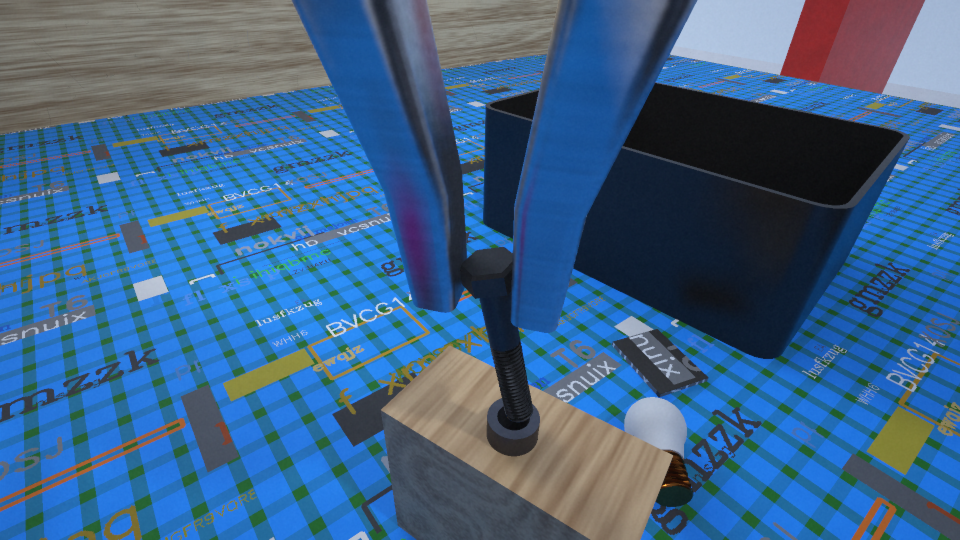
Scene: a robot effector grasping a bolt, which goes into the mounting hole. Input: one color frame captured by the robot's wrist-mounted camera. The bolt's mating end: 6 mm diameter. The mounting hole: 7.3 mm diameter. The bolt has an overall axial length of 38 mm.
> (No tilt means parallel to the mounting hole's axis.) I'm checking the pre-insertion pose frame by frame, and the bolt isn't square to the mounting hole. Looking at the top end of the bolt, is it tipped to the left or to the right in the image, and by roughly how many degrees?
To the left, about 11°

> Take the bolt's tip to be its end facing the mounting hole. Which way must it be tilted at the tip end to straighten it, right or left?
left

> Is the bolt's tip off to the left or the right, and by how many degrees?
The right, 11°

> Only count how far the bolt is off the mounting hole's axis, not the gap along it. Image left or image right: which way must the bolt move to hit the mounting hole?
Image left

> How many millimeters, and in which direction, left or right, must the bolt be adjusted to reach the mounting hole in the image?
1 mm, left

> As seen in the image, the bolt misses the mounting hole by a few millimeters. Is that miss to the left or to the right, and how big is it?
To the right, 1 mm

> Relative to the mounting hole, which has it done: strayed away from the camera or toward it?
toward

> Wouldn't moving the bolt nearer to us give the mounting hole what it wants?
No
